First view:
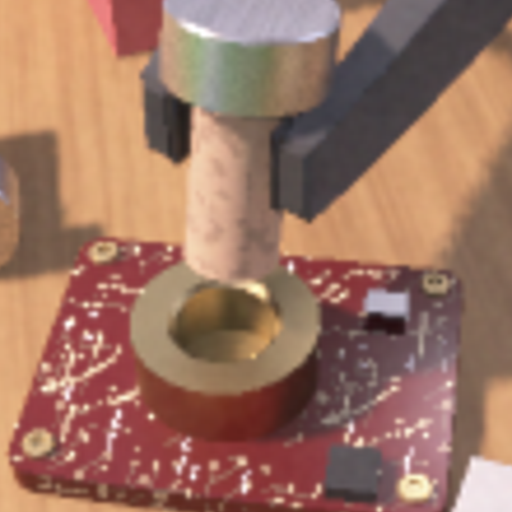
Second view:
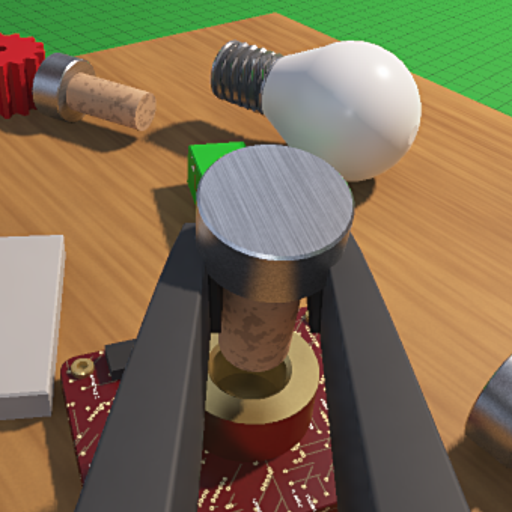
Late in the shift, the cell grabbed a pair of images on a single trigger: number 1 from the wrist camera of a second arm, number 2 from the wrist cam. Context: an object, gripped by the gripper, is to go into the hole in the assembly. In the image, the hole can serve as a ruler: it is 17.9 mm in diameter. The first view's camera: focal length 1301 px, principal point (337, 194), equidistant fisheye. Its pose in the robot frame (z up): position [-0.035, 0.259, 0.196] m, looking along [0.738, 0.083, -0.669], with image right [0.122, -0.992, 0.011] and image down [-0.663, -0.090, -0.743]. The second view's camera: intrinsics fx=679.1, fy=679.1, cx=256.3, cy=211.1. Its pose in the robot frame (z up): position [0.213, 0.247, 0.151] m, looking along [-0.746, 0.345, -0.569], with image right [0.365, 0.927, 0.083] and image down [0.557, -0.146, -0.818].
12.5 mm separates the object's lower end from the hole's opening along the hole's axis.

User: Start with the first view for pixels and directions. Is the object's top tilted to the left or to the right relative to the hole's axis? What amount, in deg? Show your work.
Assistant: Tip at (231, 255)
30 mm back along its center line: (245, 95)
If it were straight, that would be at (223, 115)
The difference has a component of 23.6 px to the right
At about 6.47 px/mm, that's 23.6 / 6.47 = 3.6 mm
Its top leans asin(3.6 / 30) = 7° that way, so its tip points to the left
So: 7 degrees right

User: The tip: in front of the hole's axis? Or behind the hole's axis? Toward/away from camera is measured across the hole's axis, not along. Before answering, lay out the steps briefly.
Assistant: The first view: tip at (231, 255), hole at (224, 319)
The second view: tip at (254, 339), hole at (249, 365)
Let g be the gap along the axis, d the offset away from the first view's camera, and s the offset to the right in the first view
s ≈ 2.0 mm
In the first view it looks 10.7 mm out along the axis: 0.68 g + 0.74 d = 10.7
In the second view it looks 5.7 mm out along the axis: 0.68 g - 0.57 d - 0.47 s = 5.7
Solving: g = 12.4 mm, d = 3.1 mm
So: Behind

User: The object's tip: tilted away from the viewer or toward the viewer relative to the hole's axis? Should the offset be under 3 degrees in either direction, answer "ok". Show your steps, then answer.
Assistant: If it were straight, the object would be seen about 45° from end-on
It's seen about 56° from end-on
Its top leans 56 - 45 = 11° away from the viewer, so its tip points toward the viewer
So: Toward
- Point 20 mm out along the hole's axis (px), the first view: (218, 236)
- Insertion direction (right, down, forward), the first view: [-0.01, 0.74, 0.67]
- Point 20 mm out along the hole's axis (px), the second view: (256, 302)
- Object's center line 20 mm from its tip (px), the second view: (262, 285)
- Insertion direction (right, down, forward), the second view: [-0.08, 0.82, 0.57]
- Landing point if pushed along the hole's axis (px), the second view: (250, 377)
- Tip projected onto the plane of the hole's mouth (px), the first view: (234, 305)
